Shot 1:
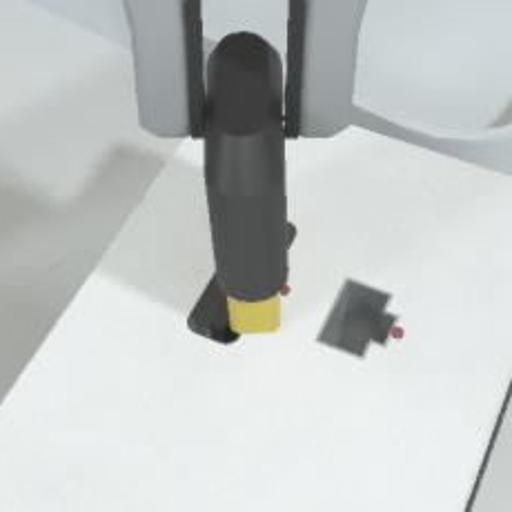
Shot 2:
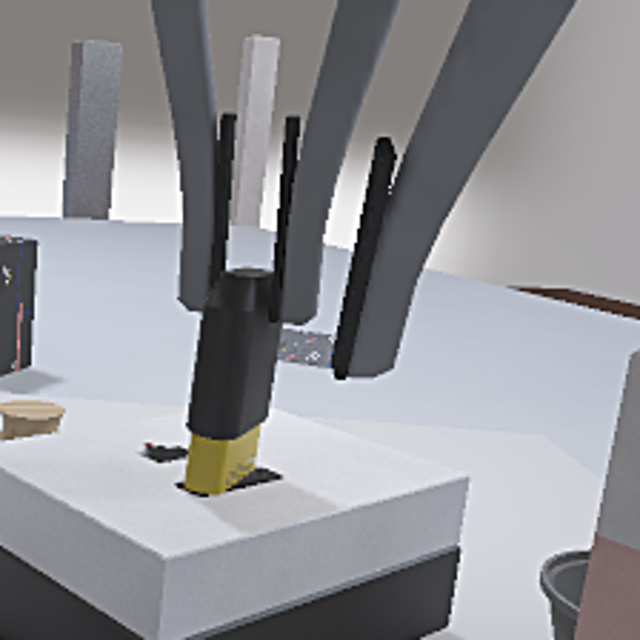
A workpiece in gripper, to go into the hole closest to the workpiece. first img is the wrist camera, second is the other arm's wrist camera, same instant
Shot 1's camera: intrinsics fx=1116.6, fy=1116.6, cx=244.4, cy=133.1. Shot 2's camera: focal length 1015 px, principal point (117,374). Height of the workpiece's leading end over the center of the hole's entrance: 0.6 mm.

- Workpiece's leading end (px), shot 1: (255,266)
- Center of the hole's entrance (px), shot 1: (243,275)
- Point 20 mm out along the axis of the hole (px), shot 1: (241,193)
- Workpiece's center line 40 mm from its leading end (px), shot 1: (242,92)
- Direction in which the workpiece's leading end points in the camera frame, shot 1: [0.05, 0.65, 0.76]
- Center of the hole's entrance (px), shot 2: (230,480)
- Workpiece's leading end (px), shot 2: (220,477)
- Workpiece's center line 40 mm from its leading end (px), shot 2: (249,282)
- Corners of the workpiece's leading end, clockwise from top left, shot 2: (180,488), (222,460), (256,468), (217,497)
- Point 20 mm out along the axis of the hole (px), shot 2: (240,385)
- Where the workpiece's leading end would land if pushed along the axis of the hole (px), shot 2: (220,480)
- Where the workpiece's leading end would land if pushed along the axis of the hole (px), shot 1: (255,268)

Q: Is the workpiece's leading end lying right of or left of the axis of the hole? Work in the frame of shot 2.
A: Left

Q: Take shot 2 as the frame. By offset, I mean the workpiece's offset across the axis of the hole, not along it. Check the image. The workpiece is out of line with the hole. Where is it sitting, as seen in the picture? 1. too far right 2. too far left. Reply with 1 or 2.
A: 2

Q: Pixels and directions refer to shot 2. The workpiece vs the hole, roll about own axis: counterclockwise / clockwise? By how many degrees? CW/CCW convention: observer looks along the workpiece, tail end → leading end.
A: Counterclockwise, 25°

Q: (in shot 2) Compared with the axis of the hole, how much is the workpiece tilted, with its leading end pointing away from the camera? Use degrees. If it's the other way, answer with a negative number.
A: -1

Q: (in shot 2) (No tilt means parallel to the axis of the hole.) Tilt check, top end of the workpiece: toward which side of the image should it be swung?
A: Left

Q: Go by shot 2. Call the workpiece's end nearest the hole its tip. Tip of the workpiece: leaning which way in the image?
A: Left

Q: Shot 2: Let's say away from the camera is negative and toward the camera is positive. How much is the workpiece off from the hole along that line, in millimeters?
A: +0.6 mm
